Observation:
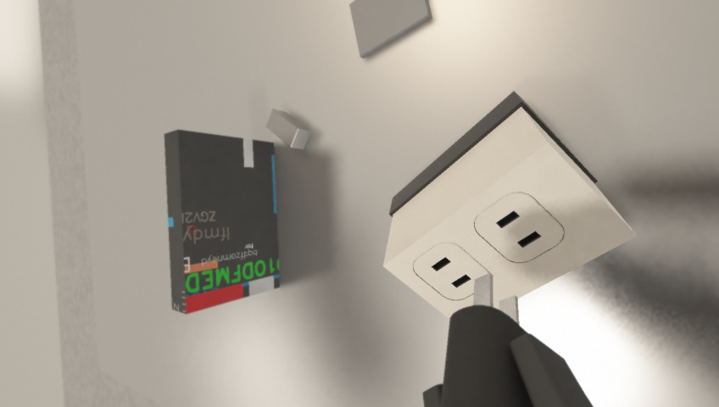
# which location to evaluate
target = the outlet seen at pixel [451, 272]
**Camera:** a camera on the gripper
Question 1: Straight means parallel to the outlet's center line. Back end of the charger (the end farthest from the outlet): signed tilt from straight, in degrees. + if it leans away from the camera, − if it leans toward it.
5°

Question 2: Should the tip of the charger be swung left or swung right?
It should be swung left.

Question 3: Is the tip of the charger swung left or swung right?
It's swung right.

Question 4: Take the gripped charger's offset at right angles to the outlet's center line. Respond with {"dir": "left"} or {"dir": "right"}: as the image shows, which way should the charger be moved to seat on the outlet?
{"dir": "left"}

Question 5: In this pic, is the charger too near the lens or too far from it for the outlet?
Too near

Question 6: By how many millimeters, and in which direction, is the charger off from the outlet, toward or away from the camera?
16.2 mm toward the camera

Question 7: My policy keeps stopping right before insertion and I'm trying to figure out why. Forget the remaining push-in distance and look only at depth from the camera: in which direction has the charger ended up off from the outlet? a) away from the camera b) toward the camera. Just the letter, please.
b
